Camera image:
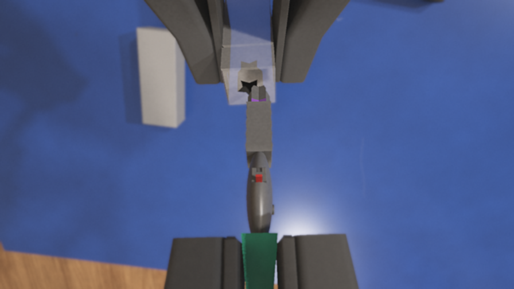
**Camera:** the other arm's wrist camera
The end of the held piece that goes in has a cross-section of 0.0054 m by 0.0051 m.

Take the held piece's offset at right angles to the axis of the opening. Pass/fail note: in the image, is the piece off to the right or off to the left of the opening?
Off to the right

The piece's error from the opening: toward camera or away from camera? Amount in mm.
Toward camera, 3 mm.

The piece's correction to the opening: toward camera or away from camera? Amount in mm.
Away from camera, 3 mm.
